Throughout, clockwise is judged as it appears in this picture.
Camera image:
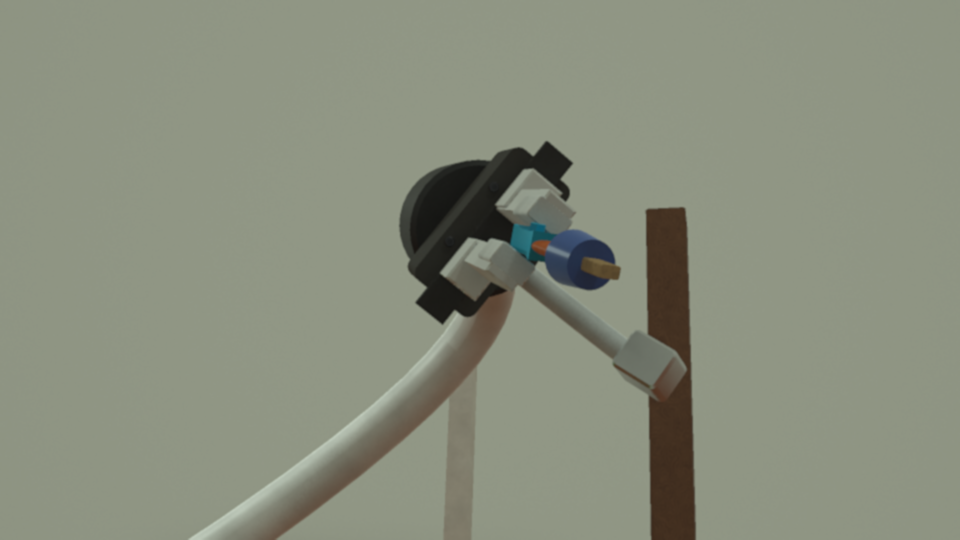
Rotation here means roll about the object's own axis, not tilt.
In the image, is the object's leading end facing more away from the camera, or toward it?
Toward
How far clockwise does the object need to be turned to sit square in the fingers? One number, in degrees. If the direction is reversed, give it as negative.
30
